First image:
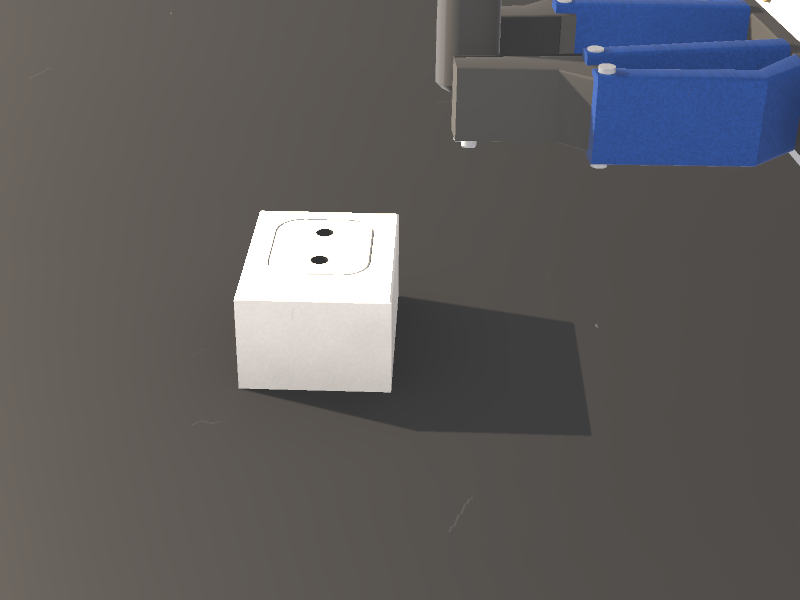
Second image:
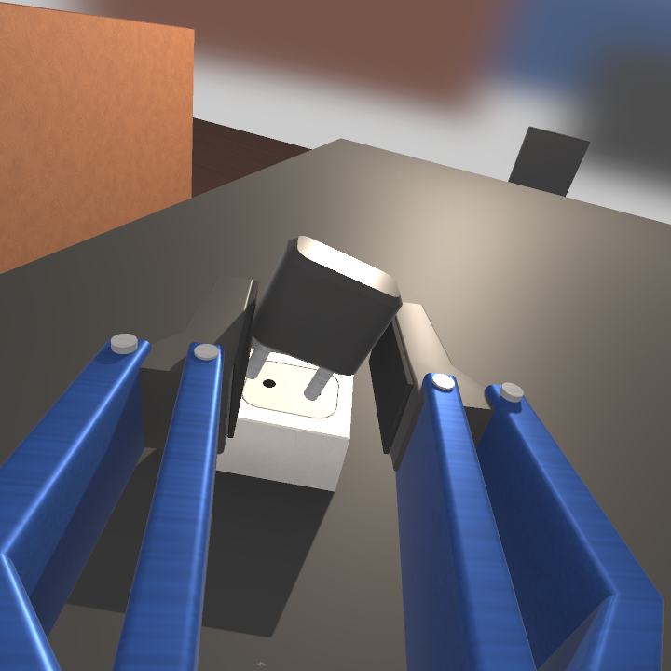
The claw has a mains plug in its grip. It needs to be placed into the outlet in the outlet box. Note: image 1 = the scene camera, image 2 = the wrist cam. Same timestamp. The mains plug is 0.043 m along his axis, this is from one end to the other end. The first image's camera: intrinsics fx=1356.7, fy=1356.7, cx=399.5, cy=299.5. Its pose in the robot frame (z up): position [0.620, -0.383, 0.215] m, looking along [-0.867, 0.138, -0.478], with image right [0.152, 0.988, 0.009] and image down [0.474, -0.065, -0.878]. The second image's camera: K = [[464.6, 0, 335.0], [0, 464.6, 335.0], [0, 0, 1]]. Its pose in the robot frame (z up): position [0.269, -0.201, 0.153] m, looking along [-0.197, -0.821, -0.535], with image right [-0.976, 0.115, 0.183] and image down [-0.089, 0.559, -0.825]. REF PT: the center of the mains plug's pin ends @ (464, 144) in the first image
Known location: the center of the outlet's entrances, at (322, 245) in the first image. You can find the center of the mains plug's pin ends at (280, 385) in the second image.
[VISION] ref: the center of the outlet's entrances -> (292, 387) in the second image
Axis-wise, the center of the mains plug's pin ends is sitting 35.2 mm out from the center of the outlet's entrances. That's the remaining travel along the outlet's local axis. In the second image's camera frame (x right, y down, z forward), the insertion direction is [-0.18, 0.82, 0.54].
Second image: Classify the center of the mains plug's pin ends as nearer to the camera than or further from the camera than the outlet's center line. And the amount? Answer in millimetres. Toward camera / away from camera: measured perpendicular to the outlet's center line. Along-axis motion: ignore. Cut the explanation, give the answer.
nearer, 42.4 mm
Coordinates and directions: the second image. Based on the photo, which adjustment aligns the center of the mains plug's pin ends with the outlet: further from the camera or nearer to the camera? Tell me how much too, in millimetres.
further, 42.4 mm
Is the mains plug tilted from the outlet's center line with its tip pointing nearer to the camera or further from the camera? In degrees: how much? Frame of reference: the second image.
further, 1.0°
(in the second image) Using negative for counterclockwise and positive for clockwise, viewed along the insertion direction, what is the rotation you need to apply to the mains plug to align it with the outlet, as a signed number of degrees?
+6.2°
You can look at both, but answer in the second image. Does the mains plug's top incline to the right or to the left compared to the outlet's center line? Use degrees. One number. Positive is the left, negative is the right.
-16.6
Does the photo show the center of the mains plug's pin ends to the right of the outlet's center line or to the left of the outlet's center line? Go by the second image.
left
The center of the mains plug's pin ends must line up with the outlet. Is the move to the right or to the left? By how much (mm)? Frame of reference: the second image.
right, 4.1 mm
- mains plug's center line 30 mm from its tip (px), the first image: (467, 40)
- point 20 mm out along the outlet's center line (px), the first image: (320, 186)
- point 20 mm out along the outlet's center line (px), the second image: (298, 348)
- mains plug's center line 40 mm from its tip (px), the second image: (343, 276)
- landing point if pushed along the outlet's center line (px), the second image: (267, 466)
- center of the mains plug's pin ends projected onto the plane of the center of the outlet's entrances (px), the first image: (460, 251)
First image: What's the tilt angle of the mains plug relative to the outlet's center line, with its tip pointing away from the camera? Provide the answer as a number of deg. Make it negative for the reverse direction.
-16.6
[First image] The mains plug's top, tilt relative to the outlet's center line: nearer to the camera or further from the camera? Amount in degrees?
further, 16.6°
